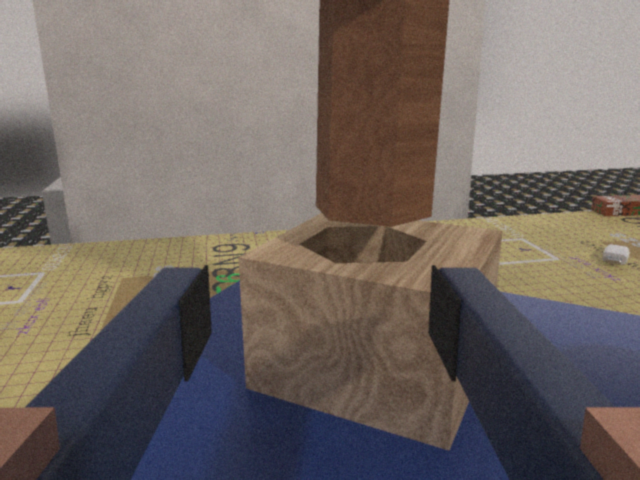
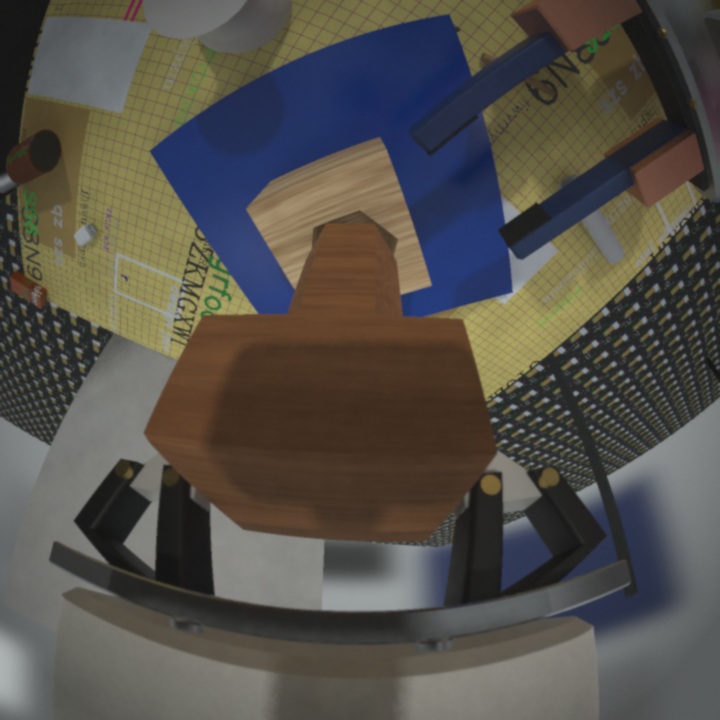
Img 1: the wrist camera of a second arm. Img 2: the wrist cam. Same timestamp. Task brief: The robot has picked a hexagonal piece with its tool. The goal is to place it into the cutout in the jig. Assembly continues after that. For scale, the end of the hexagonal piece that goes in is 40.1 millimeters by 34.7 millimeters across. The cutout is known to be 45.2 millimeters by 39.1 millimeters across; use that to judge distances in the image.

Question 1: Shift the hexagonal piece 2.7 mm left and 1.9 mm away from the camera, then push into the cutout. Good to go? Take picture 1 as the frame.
No. Roll the hexagonal piece 21 deg counterclockwise, as seen from its back end. Then make that move, and slide it straight in.
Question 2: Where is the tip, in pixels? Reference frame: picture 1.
[371, 211]
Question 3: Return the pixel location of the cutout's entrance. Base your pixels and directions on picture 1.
[363, 242]
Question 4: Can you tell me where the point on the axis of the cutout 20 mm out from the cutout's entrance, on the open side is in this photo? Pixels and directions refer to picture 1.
[364, 186]
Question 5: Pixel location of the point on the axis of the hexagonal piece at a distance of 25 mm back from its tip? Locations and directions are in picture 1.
[375, 136]
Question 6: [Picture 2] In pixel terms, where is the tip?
[350, 259]
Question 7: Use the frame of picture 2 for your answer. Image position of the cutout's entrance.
[352, 253]
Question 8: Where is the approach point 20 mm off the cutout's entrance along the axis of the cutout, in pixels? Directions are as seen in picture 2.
[351, 275]
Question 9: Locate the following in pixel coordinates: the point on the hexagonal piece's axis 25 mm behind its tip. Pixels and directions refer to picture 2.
[346, 291]
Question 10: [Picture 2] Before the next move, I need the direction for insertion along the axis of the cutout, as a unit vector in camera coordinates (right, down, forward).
[0.00, -0.72, 0.69]
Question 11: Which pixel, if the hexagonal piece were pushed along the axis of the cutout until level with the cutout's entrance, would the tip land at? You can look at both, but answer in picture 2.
[351, 247]
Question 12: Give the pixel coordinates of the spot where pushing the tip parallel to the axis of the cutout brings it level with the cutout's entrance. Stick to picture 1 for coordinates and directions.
[370, 244]
